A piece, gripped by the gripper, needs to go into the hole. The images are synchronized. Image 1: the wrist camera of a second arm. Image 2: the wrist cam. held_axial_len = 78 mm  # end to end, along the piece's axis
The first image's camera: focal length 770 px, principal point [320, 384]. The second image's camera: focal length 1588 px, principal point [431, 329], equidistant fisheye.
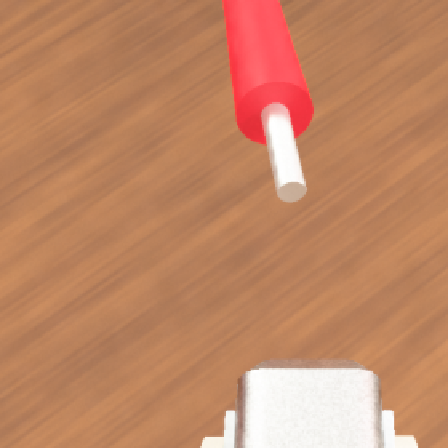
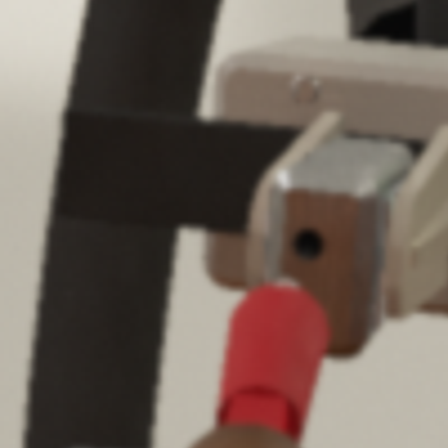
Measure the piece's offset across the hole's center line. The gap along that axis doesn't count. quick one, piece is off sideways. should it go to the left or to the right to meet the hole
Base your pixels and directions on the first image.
to the right
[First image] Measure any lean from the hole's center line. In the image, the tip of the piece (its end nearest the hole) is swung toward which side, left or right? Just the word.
right
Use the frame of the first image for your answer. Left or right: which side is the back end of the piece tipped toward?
Left
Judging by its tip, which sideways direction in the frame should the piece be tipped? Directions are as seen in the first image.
Left
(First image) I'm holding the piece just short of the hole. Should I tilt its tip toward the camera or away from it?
Away from the camera.
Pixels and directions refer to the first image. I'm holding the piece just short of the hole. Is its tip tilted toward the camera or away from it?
Toward the camera.
